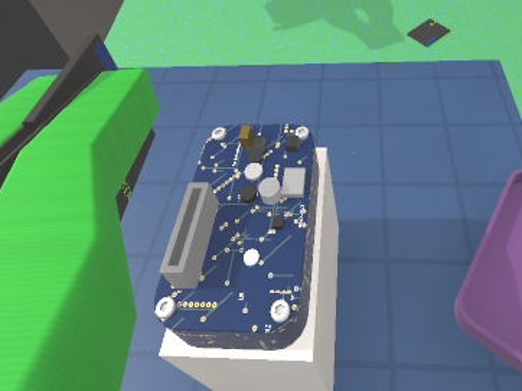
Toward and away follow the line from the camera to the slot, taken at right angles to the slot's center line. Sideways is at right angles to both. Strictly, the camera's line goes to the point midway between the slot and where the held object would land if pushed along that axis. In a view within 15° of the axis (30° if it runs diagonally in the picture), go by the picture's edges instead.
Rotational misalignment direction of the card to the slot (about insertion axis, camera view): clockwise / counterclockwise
counterclockwise
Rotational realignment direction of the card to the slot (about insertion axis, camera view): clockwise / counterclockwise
clockwise
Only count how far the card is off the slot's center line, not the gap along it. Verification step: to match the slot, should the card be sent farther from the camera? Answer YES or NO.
YES
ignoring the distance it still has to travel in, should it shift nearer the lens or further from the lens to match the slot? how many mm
further from the lens, 10.7 mm
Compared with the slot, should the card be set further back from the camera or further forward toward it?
Further back
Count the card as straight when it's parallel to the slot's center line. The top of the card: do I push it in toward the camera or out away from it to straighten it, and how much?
In toward the camera, 3.9 degrees
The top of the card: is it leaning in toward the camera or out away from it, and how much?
Out away from the camera, 3.9 degrees
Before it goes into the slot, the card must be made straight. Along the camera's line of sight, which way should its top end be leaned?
Toward the camera
